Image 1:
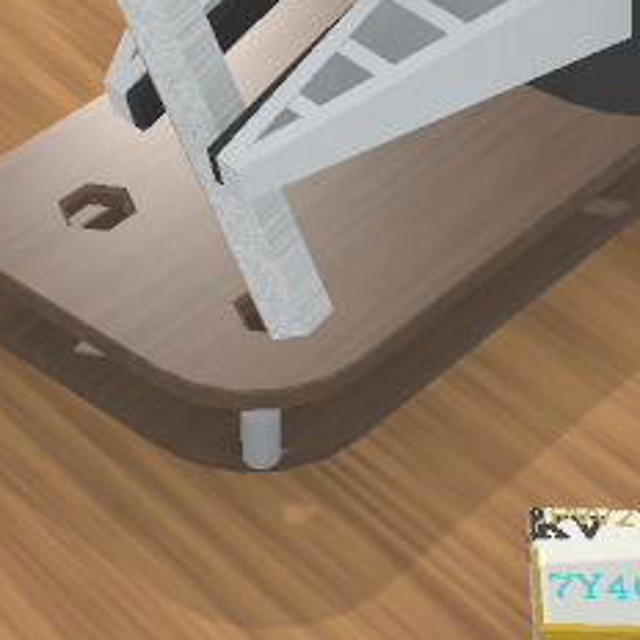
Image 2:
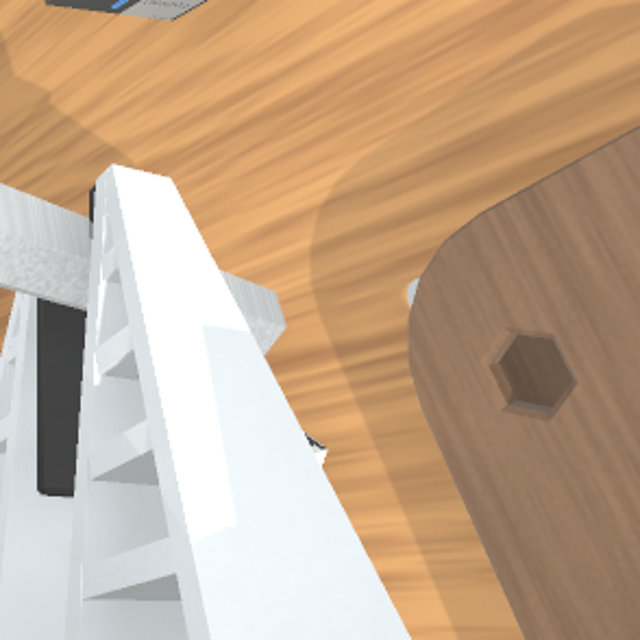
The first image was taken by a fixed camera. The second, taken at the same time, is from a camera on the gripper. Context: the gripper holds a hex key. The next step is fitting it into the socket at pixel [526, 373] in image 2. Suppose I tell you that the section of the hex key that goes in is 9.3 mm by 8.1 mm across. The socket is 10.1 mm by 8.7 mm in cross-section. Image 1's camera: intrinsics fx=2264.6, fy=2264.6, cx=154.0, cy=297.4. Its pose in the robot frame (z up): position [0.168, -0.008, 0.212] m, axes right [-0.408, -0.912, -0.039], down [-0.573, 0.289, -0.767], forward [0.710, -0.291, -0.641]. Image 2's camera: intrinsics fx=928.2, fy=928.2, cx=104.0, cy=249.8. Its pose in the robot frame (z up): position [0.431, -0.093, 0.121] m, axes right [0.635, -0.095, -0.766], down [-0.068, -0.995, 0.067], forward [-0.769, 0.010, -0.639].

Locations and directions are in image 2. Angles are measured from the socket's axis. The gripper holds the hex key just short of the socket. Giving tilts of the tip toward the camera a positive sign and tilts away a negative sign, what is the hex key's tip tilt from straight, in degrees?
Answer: -14.6°

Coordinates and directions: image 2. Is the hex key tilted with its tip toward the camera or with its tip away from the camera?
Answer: It's tilted 14.6° with its tip away from the camera.

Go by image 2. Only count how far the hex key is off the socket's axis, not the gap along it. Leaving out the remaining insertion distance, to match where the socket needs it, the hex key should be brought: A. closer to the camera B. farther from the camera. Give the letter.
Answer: A

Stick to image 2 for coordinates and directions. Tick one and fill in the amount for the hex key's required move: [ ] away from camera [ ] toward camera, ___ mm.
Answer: Toward camera, 21.5 mm

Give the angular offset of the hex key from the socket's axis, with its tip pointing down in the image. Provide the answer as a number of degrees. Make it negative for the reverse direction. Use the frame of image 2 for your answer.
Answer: 13.4
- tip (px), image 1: (298, 318)
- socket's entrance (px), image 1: (274, 308)
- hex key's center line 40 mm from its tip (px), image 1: (179, 49)
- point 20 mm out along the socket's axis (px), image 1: (274, 189)
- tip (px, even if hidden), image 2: (255, 322)
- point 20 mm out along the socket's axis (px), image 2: (434, 402)
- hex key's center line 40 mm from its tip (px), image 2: (35, 249)
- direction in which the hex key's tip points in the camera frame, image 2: [0.63, 0.23, 0.75]
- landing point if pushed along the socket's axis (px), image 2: (349, 305)
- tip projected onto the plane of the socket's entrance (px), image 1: (298, 435)

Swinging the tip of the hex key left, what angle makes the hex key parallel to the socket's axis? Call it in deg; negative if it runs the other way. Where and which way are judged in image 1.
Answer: 19.5

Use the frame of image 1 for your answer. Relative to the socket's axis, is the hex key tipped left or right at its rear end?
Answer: left

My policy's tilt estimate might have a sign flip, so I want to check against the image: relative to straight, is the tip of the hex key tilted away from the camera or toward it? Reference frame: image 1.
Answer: The tip is tilted toward the camera.

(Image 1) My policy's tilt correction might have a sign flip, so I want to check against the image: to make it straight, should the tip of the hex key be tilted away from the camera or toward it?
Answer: The tip should be tilted away from the camera.
